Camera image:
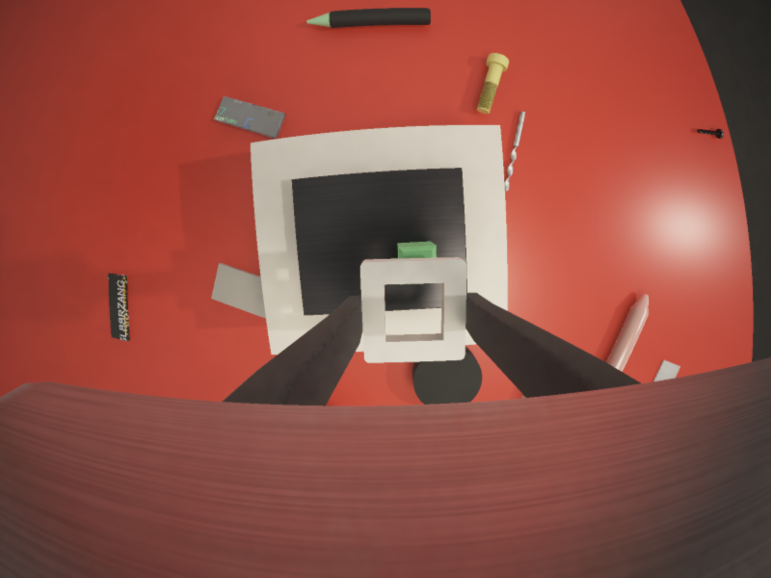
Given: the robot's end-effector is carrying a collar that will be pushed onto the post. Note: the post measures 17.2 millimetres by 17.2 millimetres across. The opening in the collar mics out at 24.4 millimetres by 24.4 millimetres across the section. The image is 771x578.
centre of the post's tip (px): x=418, y=265
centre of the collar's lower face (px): x=413, y=307
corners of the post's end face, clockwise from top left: x=402, y=251, x=432, y=250, x=433, y=279, x=404, y=280
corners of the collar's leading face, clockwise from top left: x=361, y=259, x=462, y=257, x=460, y=351, x=365, y=354
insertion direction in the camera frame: [0.01, -0.20, 0.98]
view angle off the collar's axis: 14.4°
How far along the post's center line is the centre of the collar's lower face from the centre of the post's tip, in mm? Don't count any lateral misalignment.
Can't tell exactly when looking along the axis: about 0 to 18 mm. A side view would help.
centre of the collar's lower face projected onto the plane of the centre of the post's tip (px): x=411, y=301
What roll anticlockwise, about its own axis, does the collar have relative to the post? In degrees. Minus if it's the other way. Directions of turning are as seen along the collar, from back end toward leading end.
-1.9
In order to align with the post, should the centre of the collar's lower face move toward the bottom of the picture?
no
